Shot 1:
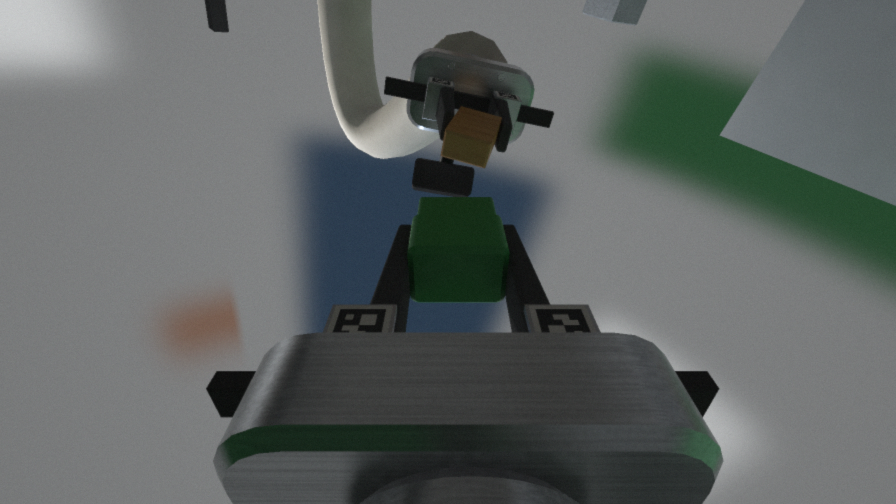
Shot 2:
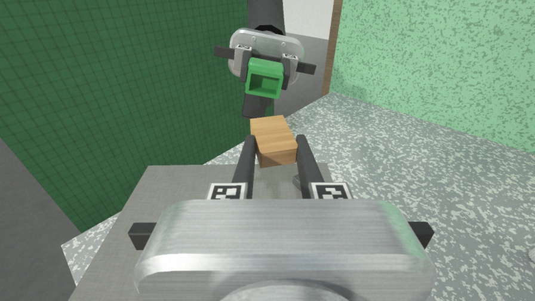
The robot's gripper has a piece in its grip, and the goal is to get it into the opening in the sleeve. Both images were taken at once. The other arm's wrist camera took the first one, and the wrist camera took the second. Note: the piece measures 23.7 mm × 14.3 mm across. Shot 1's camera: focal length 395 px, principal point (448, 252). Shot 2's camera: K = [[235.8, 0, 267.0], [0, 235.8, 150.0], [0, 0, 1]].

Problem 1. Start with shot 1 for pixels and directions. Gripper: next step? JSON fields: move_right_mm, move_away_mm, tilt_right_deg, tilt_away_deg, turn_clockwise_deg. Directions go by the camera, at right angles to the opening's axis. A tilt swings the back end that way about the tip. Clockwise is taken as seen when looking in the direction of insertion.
{"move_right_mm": -6.3, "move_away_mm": 14.2, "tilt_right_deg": -14, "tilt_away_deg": 4, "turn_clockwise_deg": 11}
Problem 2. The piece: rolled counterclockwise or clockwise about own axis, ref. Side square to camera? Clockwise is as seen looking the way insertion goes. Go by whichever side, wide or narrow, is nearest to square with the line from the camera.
Clockwise
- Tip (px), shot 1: (465, 150)
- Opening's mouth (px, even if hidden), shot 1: (455, 219)
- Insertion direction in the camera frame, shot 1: [0.00, 0.55, -0.84]
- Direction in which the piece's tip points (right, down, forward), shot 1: [-0.24, 0.60, -0.76]
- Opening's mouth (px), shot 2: (264, 84)
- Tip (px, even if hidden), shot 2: (266, 124)
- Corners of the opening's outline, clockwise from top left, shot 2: (251, 73), (279, 78), (276, 95), (248, 90)
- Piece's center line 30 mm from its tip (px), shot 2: (276, 150)
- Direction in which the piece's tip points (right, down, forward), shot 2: [-0.22, -0.63, 0.74]
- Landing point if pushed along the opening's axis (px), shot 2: (266, 101)
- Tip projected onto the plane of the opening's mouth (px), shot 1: (469, 187)
